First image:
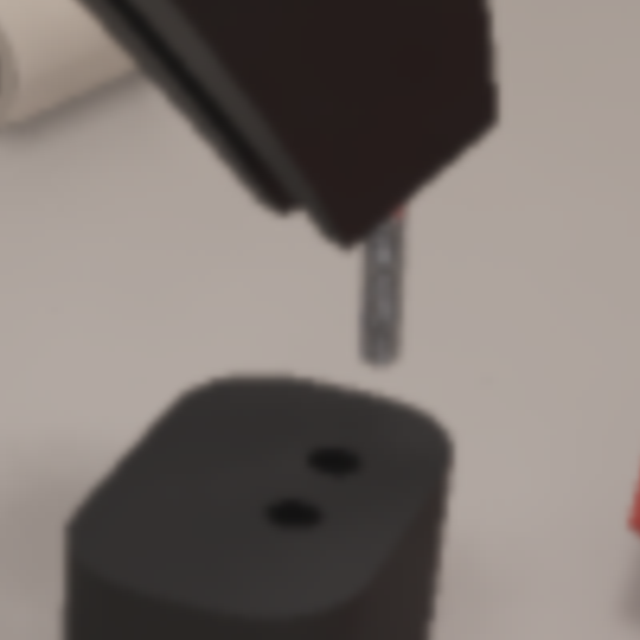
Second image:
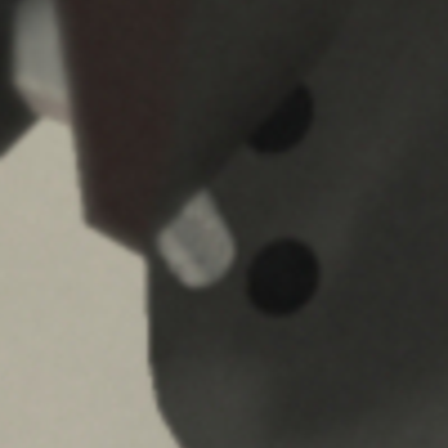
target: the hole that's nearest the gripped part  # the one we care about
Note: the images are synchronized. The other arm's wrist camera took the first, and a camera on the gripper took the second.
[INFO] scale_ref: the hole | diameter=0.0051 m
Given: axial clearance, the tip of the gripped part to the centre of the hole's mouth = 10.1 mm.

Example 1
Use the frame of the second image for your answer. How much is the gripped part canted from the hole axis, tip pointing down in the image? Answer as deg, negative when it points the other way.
1
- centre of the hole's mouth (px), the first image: [334, 461]
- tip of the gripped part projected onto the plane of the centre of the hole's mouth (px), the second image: [245, 311]
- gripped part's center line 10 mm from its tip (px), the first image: [384, 252]
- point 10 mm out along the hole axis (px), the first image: [344, 361]
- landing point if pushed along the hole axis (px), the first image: [368, 459]
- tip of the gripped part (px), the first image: [379, 358]
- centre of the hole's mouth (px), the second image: [282, 277]
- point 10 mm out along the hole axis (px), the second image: [243, 217]
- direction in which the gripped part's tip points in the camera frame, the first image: [0.02, 0.82, 0.57]
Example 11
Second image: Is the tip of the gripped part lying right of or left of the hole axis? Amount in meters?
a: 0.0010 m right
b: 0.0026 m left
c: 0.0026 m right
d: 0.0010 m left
b
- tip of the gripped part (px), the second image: [202, 254]
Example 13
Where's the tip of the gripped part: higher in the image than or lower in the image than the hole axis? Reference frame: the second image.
lower
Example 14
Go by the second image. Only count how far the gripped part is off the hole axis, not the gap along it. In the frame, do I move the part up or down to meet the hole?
up
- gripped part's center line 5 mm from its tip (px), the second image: [183, 220]
